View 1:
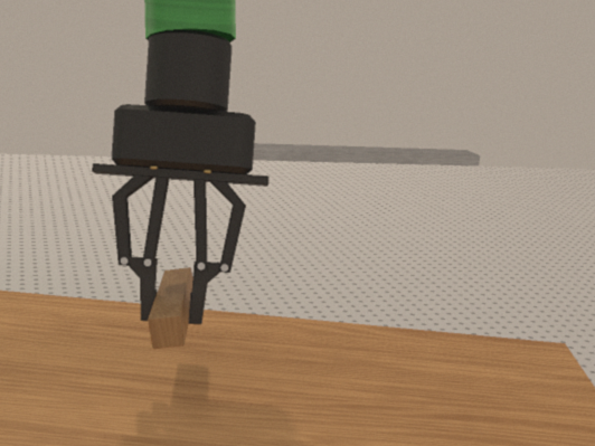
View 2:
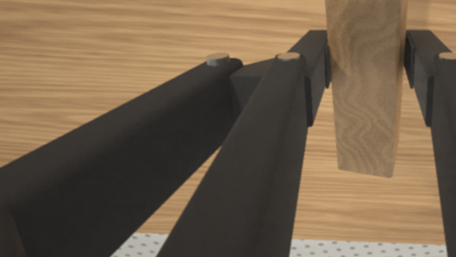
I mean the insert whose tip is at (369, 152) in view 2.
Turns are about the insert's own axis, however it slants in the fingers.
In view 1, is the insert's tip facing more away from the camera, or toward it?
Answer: toward
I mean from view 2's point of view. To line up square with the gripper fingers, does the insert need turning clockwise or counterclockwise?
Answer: counterclockwise
